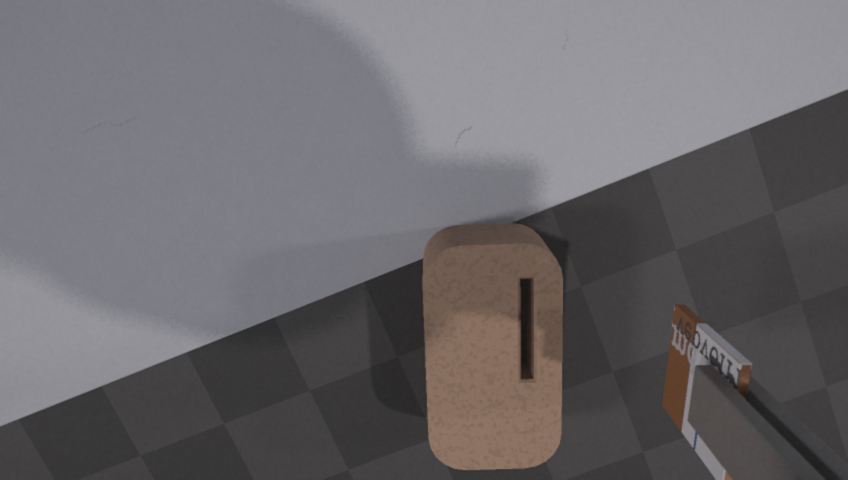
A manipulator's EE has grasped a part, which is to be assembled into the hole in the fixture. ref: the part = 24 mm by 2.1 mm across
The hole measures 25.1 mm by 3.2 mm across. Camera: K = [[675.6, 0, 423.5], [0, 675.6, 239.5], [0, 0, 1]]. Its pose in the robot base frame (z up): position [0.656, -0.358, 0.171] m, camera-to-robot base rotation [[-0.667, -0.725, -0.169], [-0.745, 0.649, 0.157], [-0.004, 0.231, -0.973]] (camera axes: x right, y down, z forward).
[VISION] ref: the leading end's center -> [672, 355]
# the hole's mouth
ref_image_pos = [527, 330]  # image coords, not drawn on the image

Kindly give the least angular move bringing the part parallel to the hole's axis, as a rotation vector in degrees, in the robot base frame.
[0, 0, 0]
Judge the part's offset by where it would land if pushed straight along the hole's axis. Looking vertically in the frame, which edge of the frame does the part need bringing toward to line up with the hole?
The top edge
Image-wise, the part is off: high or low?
Low
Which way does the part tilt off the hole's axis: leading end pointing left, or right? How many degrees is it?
0°
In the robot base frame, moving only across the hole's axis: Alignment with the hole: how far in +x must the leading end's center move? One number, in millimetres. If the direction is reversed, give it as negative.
22.9
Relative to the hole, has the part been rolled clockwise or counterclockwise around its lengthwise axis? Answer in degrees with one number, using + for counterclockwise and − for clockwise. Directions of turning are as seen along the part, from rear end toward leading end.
-4
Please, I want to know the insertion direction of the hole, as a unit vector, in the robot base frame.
[0.00, 0.00, -1.00]
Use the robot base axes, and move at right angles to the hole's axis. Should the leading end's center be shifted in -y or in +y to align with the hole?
+y
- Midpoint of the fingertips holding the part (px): [713, 393]
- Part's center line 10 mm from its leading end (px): [689, 374]
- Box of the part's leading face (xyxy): [661, 303, 684, 405]
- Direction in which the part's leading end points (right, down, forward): [0.01, -0.23, 0.97]
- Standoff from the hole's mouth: 7.9 mm
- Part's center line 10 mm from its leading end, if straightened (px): [689, 374]
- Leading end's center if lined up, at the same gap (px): [532, 343]
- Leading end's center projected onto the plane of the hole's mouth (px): [660, 341]
